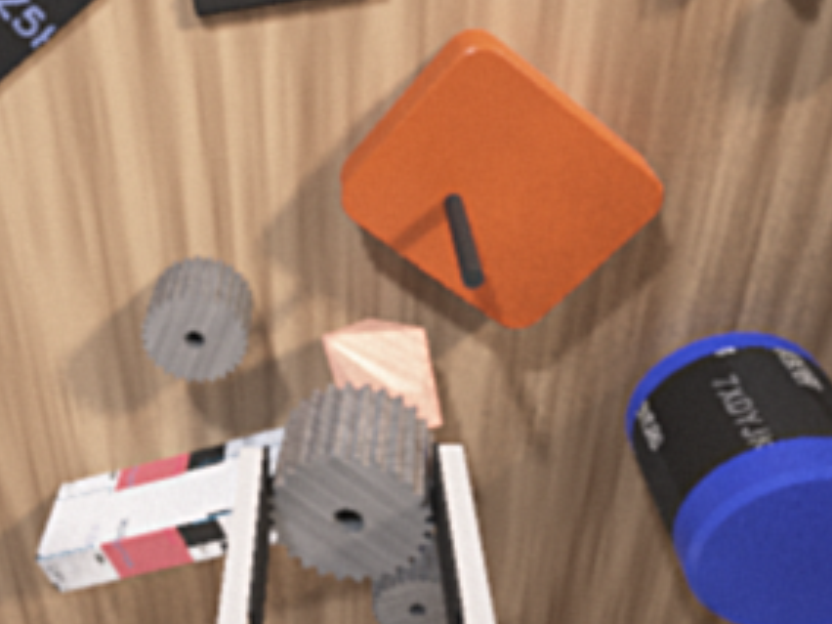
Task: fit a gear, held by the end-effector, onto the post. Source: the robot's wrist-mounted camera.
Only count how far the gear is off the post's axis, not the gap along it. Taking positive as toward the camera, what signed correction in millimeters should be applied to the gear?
+12 mm
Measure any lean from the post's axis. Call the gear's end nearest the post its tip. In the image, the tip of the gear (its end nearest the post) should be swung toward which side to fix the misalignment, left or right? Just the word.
left
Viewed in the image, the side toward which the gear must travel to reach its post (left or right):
Right
